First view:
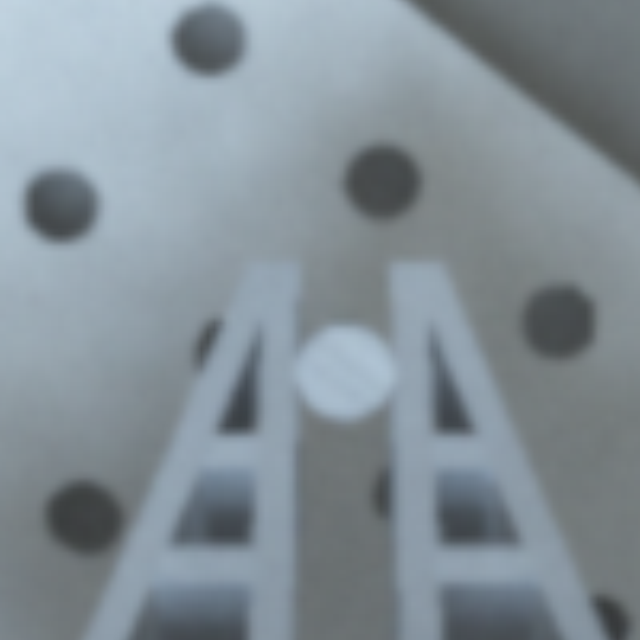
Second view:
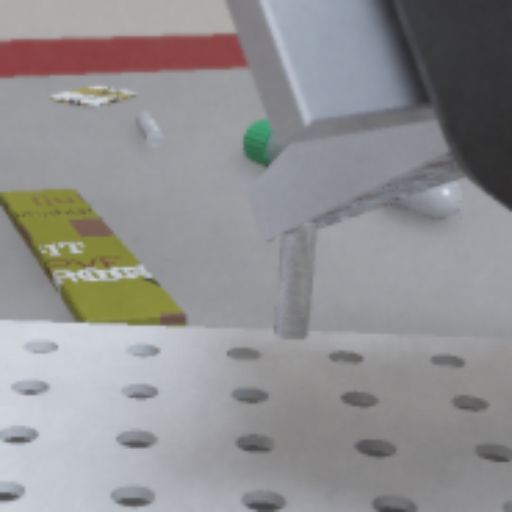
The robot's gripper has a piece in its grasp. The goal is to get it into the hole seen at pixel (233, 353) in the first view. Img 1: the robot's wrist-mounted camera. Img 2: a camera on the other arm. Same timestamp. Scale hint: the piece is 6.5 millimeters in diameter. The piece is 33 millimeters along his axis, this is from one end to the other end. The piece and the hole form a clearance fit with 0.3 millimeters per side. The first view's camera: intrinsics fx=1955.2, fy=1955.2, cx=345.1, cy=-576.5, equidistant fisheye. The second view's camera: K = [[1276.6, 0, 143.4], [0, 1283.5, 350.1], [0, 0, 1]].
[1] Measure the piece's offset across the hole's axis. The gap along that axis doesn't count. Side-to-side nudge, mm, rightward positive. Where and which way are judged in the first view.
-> -10 mm

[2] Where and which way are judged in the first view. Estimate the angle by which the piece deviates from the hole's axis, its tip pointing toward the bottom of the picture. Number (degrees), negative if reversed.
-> 0.0

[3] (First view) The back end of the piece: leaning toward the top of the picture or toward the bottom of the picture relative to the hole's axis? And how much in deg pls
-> 0.0 deg

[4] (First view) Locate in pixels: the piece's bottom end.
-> [345, 357]

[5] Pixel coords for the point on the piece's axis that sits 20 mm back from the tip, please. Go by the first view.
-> [345, 365]

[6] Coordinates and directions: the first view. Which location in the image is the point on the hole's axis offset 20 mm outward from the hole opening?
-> [219, 359]

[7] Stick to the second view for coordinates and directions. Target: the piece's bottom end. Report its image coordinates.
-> [291, 333]

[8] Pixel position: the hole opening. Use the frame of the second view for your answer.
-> [249, 395]

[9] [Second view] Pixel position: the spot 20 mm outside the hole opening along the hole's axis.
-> [256, 294]

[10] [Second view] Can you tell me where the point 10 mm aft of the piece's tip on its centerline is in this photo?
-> [295, 283]

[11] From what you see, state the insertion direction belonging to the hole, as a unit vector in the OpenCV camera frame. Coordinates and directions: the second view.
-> [-0.03, 0.93, 0.37]

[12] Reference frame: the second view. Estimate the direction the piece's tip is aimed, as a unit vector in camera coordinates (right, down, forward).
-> [-0.03, 0.93, 0.37]

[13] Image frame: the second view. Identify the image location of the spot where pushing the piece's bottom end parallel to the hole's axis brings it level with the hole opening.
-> [287, 383]

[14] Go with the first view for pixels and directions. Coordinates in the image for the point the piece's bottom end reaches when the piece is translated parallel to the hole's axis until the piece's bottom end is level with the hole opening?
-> [345, 354]

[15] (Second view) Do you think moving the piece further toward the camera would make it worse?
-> No

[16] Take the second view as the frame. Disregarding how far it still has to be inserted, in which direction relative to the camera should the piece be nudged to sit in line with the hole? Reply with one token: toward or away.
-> toward
